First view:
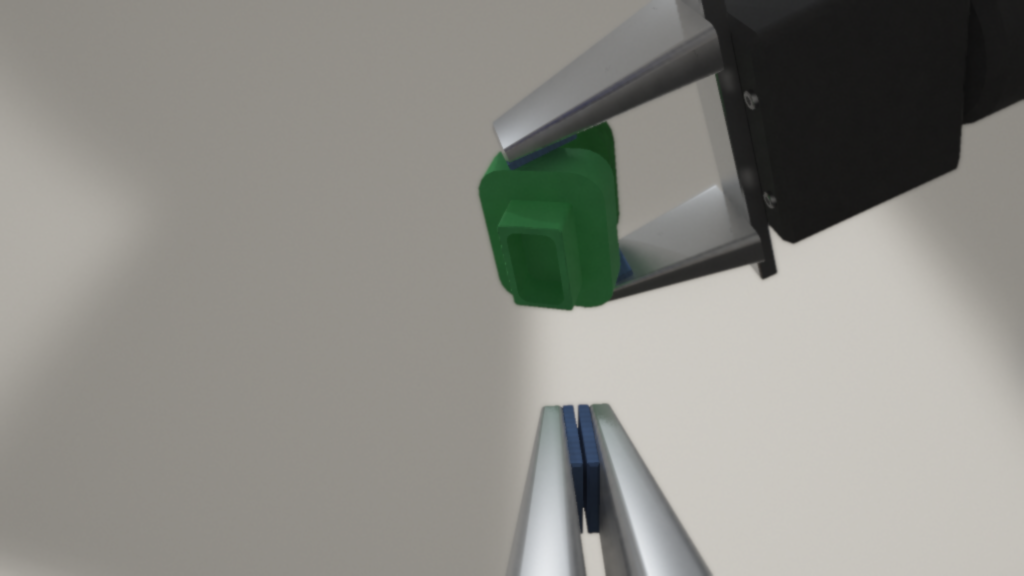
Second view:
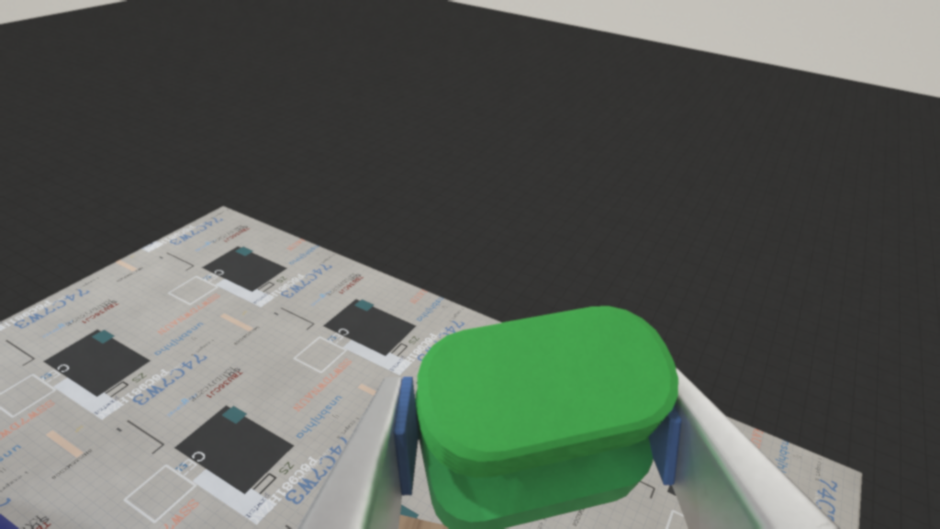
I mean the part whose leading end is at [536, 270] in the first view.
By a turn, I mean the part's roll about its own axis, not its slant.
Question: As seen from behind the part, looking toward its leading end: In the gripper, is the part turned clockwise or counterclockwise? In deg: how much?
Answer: counterclockwise, 12.3 deg

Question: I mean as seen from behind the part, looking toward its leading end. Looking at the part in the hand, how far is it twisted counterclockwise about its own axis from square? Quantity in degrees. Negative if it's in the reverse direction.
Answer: 12.3

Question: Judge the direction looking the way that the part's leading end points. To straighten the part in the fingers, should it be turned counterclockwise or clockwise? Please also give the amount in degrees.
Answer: clockwise, 12.3 deg
